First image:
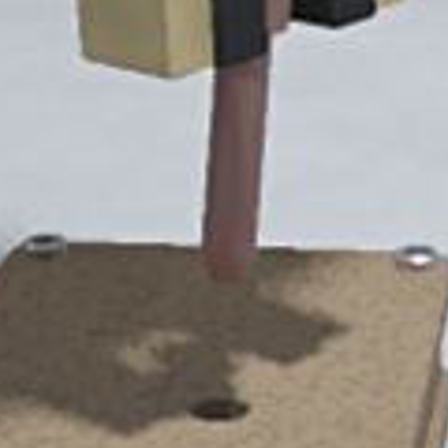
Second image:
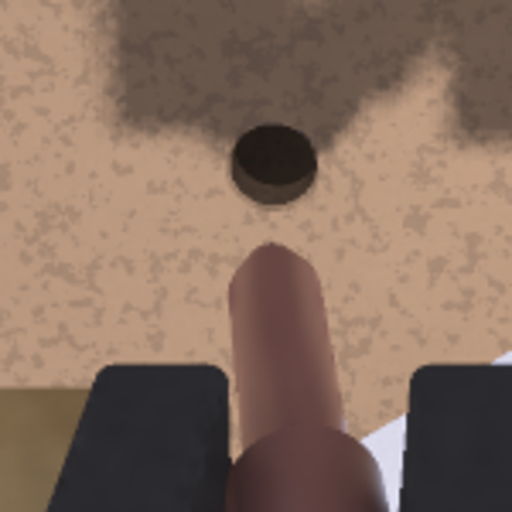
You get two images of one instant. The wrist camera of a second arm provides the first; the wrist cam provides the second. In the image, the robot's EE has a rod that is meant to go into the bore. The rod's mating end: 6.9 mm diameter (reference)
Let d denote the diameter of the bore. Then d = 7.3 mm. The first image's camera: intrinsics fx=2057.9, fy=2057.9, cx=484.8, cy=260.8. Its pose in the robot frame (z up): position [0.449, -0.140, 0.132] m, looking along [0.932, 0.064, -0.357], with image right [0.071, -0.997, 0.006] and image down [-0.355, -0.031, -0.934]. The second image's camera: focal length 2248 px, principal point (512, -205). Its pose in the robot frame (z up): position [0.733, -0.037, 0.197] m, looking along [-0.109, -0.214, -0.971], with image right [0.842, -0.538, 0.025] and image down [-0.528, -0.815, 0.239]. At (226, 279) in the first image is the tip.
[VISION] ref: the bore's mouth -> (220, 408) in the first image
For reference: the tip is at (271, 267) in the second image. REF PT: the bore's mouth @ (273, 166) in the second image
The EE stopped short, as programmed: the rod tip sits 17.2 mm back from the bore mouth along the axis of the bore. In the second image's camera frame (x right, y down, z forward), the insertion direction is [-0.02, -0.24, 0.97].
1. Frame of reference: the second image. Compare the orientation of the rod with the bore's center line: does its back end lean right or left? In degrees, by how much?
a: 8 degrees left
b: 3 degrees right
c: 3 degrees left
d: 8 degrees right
d
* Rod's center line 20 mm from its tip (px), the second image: (289, 403)
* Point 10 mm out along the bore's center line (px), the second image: (263, 217)
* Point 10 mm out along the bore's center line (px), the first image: (216, 335)
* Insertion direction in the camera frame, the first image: [-0.01, 0.93, 0.36]
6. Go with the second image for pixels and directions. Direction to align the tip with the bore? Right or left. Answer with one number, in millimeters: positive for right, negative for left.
-1
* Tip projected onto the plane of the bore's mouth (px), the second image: (287, 176)
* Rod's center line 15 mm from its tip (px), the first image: (235, 160)
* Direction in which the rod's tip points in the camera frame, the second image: [-0.16, -0.25, 0.95]
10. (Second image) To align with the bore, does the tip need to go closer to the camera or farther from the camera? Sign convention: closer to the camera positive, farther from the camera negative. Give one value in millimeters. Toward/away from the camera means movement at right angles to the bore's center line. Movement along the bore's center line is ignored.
1
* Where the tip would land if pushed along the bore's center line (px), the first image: (231, 407)
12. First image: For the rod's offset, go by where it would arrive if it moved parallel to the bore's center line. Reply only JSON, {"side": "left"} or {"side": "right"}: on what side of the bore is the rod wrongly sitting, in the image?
{"side": "right"}
